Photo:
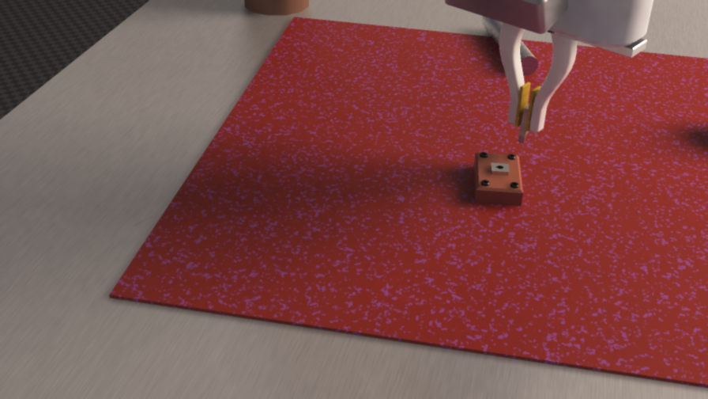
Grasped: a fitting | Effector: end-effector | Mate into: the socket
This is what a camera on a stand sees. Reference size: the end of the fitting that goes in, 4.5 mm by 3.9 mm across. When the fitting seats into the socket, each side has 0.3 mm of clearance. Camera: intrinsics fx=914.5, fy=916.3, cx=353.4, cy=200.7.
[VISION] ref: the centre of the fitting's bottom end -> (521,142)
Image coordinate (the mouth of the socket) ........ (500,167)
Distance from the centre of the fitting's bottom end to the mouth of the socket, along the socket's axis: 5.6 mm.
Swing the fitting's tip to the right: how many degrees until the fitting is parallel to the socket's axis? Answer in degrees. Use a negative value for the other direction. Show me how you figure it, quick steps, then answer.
Tip at (521,142)
10 mm back along its center line: (524,130)
If it were straight, that would be at (523,129)
The difference has a component of 1.0 px to the right
At about 1.5 px/mm, that's 1.0 / 1.5 = 0.7 mm
Its upper end leans asin(0.7 / 10) = 4° that way, so its tip points to the left
Final answer: +4

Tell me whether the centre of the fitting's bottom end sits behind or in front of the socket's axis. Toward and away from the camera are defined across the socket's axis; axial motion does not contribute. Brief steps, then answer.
Tip at (521,142), socket at (500,167)
Gap along the axis ≈ 5.6 mm
Pushed straight in, it lands at (520,149)
Its miss has a component of 20.2 px away from the viewer
Scale that way ≈ 0.74 px/mm
Offset = 20.2 / 0.74 = 27.3 mm
Final answer: Behind

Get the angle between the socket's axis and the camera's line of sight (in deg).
60°

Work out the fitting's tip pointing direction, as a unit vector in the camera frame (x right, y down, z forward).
[-0.09, 0.80, 0.59]

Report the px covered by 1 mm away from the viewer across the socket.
0.8

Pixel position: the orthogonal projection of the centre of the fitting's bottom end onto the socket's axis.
(501,160)
